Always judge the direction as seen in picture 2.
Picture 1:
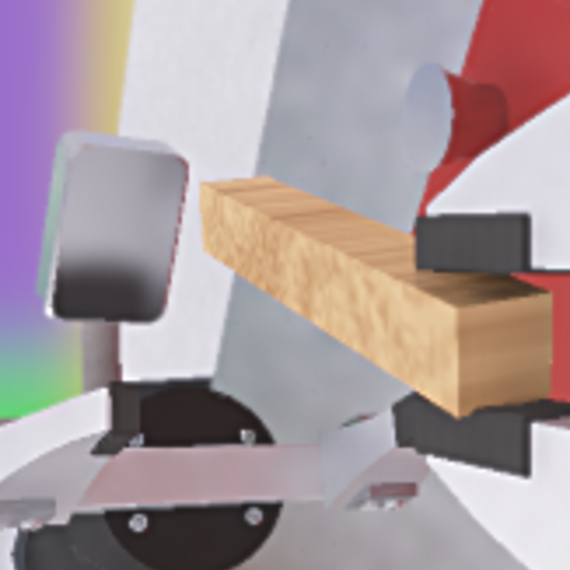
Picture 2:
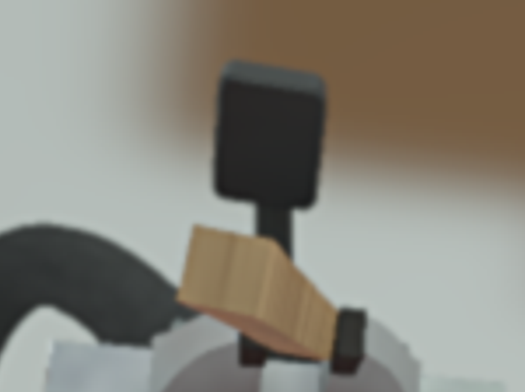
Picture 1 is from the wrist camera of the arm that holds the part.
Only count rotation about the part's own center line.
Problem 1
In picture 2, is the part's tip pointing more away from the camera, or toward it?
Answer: Toward

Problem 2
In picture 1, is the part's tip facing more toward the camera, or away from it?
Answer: Away

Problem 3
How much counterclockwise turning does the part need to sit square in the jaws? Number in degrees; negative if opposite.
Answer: +7
